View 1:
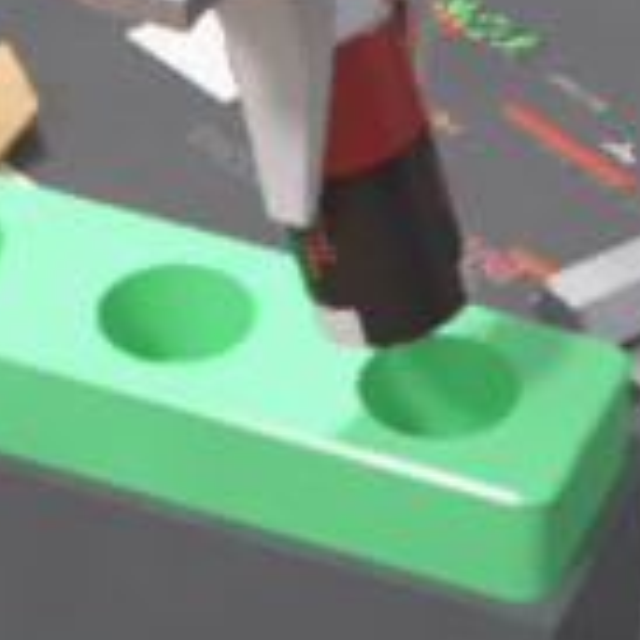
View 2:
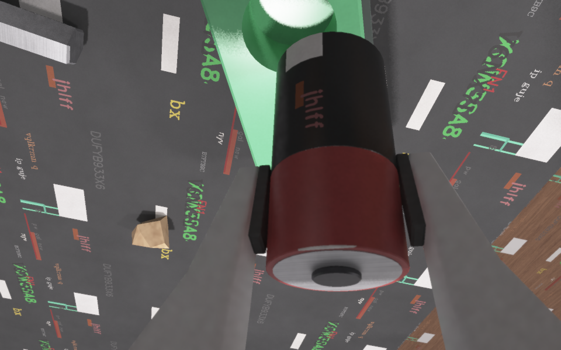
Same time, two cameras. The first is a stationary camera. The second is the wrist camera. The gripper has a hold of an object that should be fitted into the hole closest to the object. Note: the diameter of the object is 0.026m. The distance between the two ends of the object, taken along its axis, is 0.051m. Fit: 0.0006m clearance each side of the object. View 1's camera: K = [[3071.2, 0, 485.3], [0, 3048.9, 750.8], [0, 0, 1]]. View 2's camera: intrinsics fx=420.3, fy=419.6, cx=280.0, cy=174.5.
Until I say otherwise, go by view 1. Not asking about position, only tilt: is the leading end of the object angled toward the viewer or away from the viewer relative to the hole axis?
toward
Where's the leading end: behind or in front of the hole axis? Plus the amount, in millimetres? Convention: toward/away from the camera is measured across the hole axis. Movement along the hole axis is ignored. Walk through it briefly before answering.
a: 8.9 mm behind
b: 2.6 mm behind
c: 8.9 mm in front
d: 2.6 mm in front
View 1: leading end at [396, 306], hole at [438, 385]
View 2: leading end at [329, 73], hole at [289, 30]
Let g be the gap along the axis, d the offset away from view 1's camera, and s the offset to the right in view 1
s ≈ -6.8 mm
In view 1 it looks 12.3 mm out along the axis: 0.76 g + 0.64 d + 0.01 s = 12.3
In view 2 it looks 11.2 mm across the axis (right is positive): -0.75 d - 0.66 s = 11.2
Solving: g = 23.8 mm, d = -8.9 mm
So: c
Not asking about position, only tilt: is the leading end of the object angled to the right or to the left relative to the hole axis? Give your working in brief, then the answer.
Leading end at [396, 306]
30 mm back along its center line: [344, 138]
If it were straight, that would be at [397, 149]
The difference has a component of 53.8 px to the left
At about 6.67 px/mm, that's 53.8 / 6.67 = 8.1 mm
Its tail end leans asin(8.1 / 30) = 16° that way, so its leading end points to the right
So: right
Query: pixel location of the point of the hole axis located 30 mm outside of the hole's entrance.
[441, 239]
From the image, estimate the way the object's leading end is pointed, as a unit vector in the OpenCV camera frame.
[0.25, 0.76, 0.60]
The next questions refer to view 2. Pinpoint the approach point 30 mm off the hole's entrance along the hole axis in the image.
[282, 82]
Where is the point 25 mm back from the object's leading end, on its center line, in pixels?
[332, 159]
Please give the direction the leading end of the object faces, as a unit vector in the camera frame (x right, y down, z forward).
[0.04, -0.86, 0.51]
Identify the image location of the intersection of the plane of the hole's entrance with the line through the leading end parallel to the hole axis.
[328, 33]
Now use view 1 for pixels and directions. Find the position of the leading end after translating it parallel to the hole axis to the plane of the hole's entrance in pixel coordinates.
[396, 420]
